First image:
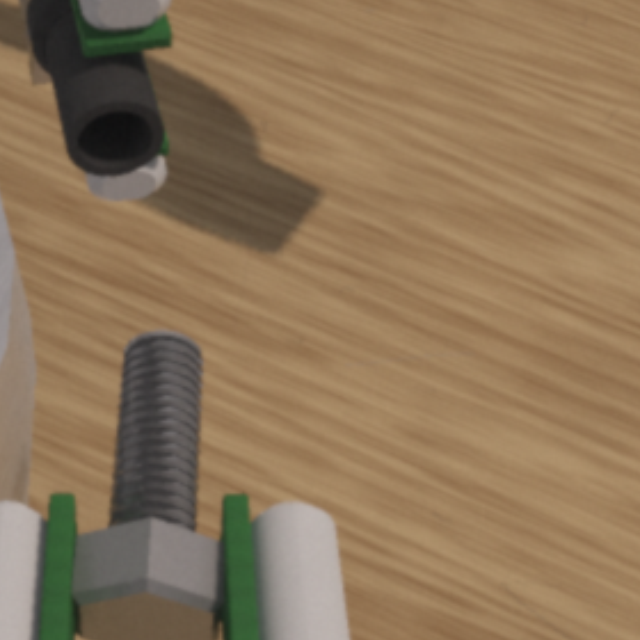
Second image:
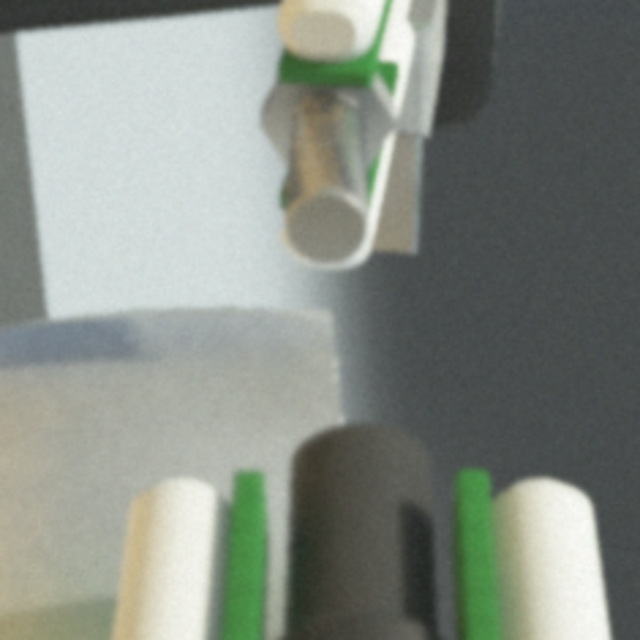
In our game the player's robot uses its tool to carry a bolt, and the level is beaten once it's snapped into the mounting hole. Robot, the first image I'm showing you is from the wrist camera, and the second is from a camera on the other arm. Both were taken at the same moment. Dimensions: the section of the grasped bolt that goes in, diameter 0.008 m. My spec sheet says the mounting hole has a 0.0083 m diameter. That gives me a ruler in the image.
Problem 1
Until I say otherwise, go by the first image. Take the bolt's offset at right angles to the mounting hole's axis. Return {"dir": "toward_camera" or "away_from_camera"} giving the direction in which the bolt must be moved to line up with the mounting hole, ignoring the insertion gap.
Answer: {"dir": "toward_camera"}

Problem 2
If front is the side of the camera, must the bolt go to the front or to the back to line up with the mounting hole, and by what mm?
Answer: To the front, 3.0 mm.

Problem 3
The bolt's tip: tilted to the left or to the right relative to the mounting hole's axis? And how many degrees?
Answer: 13.7 degrees right

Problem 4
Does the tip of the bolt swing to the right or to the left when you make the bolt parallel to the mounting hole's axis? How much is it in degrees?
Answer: 13.7 degrees left
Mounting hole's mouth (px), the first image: (115, 140)
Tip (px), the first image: (163, 353)
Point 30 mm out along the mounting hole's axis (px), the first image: (168, 353)
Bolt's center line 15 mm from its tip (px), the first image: (155, 485)
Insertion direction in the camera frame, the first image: [-0.18, -0.75, 0.63]
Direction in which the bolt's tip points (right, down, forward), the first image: [0.06, -0.77, 0.63]
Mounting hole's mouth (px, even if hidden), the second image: (360, 468)
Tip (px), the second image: (327, 229)
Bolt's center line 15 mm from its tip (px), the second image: (328, 156)
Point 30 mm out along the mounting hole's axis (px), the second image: (360, 211)
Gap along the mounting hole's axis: 27.5 mm
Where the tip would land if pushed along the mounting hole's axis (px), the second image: (321, 468)
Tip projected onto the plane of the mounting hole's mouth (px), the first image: (116, 160)

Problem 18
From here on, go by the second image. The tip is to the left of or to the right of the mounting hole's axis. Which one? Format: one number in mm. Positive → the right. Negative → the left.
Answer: -3.0

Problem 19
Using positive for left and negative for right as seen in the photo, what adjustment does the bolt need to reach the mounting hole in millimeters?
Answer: -3.0 mm
